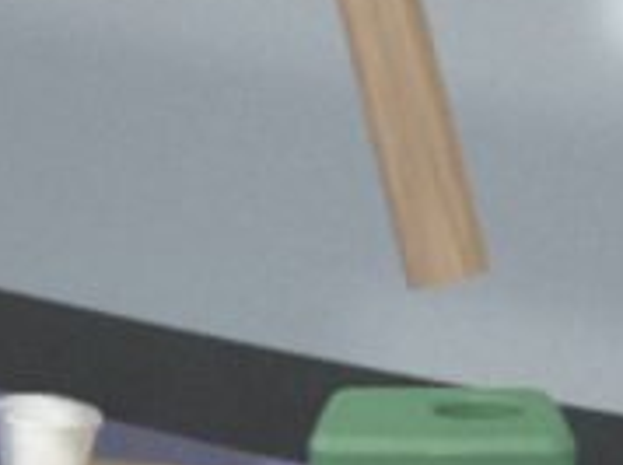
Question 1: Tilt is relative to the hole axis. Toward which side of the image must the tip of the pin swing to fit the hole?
Left

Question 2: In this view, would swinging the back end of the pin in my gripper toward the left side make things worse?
Yes

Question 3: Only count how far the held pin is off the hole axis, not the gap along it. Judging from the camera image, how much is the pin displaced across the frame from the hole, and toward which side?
4.5 mm toward the left

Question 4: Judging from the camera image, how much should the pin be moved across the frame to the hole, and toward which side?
4.5 mm toward the right

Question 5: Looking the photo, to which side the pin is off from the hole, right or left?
Left
